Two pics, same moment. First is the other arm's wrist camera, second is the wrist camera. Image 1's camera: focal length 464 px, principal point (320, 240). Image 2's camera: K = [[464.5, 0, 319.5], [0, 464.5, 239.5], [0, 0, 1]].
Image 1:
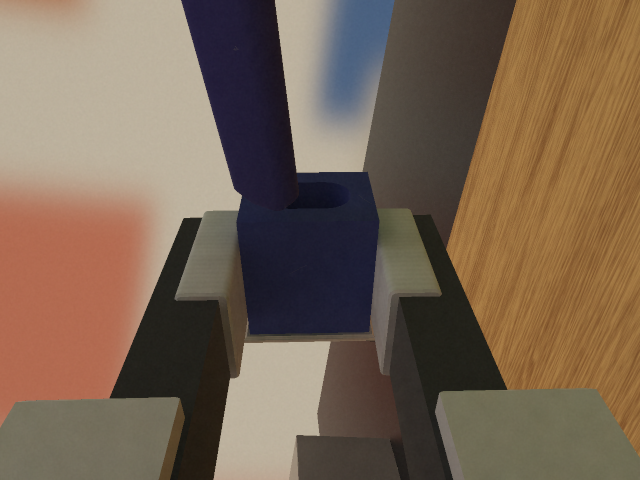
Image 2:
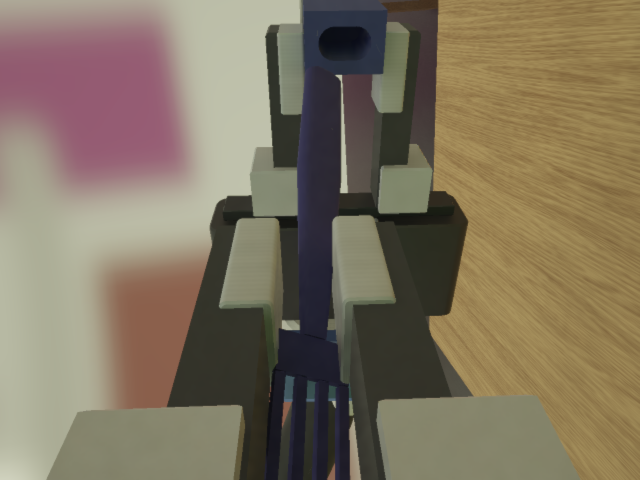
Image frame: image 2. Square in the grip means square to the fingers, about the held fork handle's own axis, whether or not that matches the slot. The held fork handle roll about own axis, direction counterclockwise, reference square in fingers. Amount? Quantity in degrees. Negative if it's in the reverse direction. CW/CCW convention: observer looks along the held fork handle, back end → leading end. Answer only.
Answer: -27
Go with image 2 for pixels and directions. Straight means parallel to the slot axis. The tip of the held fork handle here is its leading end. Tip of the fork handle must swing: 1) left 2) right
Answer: 1
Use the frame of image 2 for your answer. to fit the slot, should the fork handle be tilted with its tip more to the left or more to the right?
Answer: left
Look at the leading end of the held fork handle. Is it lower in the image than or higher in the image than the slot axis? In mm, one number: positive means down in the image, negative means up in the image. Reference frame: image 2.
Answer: 10
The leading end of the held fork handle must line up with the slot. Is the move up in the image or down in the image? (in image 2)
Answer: Up
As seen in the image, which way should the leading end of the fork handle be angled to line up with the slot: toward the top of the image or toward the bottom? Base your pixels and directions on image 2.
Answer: bottom
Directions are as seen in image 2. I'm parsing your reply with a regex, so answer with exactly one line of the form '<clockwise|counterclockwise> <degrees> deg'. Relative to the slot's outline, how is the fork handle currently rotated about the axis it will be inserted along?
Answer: clockwise 28 deg
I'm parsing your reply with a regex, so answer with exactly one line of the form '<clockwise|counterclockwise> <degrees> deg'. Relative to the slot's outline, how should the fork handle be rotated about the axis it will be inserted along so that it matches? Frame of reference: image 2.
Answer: counterclockwise 28 deg
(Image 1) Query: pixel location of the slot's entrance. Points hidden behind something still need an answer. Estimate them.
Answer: (307, 194)
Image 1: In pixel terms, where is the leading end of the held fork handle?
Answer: (268, 200)
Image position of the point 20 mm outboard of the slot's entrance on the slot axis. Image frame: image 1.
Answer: (306, 115)
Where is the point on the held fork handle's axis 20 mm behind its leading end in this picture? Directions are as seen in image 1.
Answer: (253, 127)
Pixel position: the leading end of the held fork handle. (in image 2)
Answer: (323, 73)
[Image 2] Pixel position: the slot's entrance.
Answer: (344, 43)
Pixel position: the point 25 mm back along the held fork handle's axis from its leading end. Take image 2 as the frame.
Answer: (321, 110)
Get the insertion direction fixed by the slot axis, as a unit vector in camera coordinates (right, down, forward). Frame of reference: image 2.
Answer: [-0.04, -0.57, 0.82]
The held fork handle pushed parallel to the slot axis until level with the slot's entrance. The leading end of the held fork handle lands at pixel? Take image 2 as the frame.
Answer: (322, 70)
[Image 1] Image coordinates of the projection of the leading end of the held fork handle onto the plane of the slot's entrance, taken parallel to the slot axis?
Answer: (269, 217)
